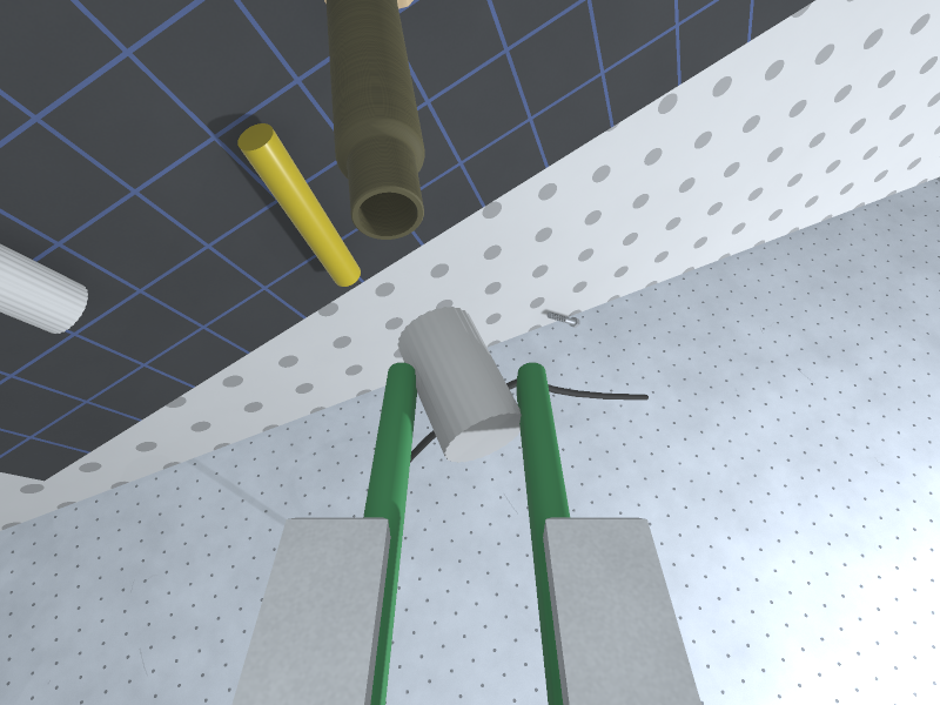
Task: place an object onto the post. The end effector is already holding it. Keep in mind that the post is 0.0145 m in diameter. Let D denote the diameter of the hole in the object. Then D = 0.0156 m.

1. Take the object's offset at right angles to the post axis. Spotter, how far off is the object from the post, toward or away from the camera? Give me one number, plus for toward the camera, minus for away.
-37.9 mm

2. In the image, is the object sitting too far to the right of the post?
Yes

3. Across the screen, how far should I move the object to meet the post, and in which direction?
6.5 mm to the left

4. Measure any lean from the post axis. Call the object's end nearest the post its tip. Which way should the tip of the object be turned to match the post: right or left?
Right

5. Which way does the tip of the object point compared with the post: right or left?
Left

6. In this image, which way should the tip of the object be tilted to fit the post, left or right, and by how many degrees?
Right, 14 degrees

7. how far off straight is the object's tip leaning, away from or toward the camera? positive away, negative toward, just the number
+2°
